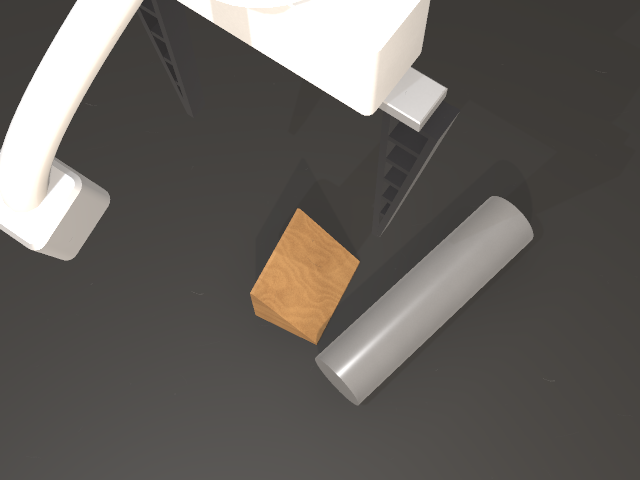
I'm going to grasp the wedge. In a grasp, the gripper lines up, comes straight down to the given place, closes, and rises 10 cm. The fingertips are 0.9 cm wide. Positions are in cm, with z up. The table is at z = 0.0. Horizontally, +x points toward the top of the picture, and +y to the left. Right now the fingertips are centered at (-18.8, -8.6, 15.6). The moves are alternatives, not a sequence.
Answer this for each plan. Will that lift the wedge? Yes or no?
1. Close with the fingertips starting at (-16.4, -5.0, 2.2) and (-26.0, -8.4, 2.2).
No
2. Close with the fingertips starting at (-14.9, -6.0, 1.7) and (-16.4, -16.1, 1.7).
No
